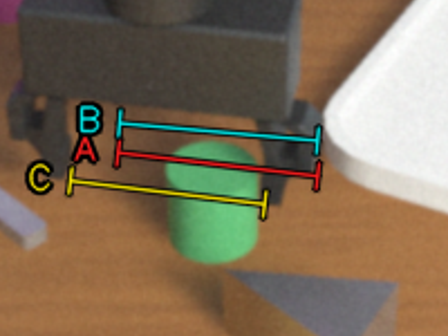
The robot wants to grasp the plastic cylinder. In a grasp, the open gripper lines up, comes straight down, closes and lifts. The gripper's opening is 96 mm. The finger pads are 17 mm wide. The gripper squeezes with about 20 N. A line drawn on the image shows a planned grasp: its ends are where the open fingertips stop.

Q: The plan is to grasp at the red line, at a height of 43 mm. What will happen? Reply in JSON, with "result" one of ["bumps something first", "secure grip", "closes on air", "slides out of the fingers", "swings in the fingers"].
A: {"result": "closes on air"}
